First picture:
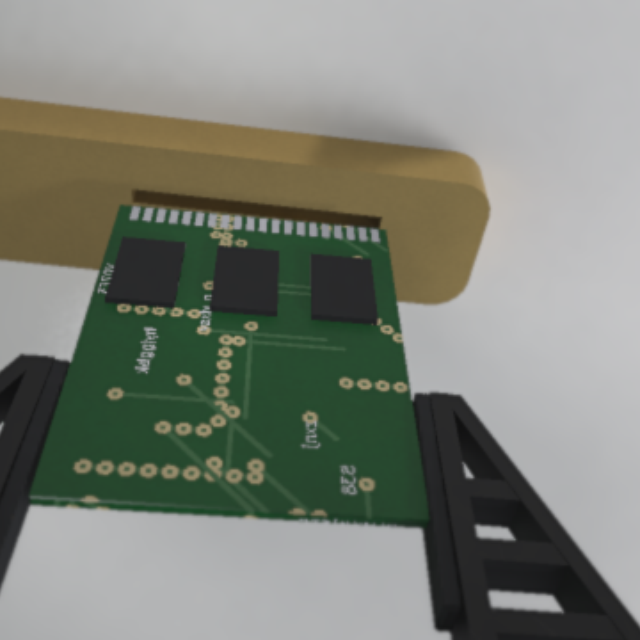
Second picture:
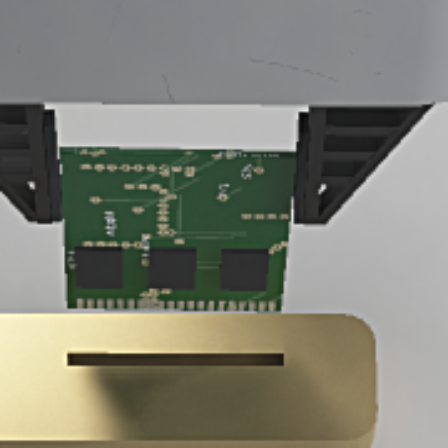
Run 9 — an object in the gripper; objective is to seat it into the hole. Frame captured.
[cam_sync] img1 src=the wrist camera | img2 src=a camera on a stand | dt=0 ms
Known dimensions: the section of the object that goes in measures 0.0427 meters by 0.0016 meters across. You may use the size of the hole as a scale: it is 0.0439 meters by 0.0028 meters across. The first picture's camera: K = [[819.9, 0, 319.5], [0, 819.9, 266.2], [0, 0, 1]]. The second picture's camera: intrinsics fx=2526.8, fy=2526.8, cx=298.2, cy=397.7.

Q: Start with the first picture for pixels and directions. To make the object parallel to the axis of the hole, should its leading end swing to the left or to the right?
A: Right
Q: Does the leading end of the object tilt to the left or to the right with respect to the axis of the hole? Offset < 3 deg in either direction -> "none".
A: none
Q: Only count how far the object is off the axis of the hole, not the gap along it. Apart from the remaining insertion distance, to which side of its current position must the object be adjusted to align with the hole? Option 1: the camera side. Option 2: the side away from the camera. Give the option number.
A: 2
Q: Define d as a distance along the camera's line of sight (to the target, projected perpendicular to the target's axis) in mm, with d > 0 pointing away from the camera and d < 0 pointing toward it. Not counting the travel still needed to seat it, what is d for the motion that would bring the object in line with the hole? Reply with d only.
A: 6
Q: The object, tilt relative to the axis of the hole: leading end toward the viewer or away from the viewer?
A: Away
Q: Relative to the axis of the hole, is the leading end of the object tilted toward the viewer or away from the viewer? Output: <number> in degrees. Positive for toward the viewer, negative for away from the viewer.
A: -2.6
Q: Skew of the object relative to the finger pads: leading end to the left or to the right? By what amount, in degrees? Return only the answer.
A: Left, 1.4 deg
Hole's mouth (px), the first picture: (257, 209)
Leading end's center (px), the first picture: (254, 220)
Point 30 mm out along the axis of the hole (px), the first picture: (243, 328)
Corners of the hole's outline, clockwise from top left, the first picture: (131, 189), (382, 217), (379, 229), (132, 202)
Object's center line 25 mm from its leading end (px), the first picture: (247, 323)
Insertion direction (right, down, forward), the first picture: [0.01, -0.64, 0.77]
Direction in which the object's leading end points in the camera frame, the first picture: [-0.02, -0.61, 0.79]
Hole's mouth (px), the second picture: (175, 359)
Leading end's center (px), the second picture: (174, 307)
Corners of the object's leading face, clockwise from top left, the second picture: (68, 302), (279, 305), (279, 312), (68, 309)
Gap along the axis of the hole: 11 mm
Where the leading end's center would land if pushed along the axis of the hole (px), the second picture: (175, 332)
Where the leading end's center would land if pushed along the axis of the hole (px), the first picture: (259, 181)
